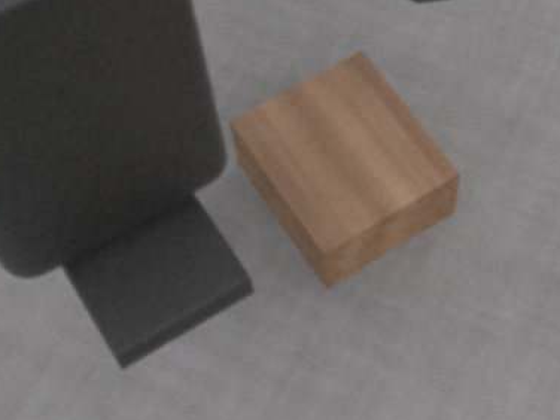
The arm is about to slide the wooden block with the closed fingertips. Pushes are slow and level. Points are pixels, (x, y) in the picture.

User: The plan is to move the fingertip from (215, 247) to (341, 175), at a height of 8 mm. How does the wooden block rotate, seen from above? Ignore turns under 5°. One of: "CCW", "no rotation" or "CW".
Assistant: no rotation
